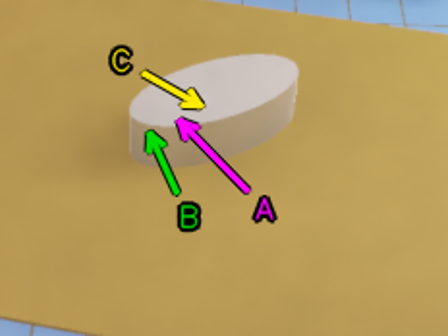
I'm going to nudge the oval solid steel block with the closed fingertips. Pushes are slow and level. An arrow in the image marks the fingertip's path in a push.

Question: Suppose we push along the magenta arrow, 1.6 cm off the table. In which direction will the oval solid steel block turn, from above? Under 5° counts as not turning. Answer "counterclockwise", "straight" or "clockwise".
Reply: clockwise
